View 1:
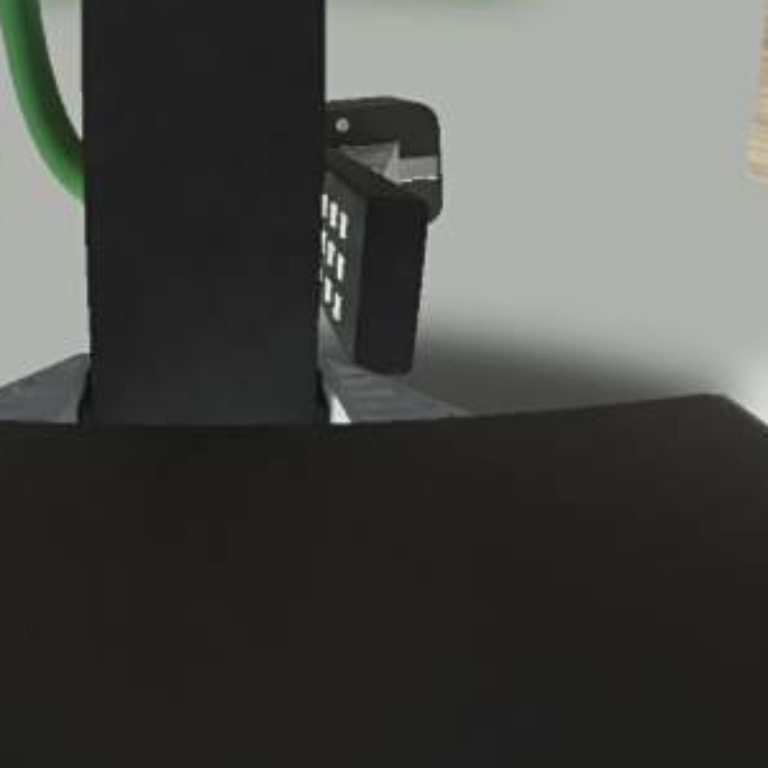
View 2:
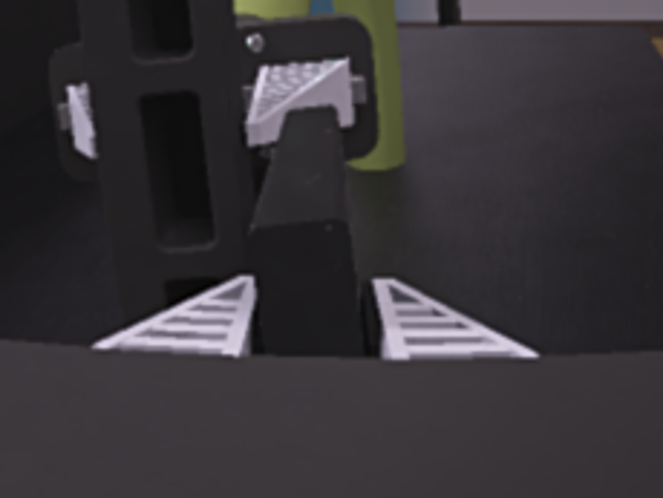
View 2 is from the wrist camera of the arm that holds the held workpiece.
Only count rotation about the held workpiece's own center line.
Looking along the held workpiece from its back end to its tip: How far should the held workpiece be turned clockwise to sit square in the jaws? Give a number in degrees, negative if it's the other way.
+8
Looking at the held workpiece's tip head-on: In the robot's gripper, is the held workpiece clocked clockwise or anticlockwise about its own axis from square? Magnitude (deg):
8 degrees clockwise
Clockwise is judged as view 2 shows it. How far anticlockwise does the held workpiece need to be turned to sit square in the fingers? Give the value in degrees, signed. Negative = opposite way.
-8
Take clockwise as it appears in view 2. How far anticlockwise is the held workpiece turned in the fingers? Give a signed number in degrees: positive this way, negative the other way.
+8
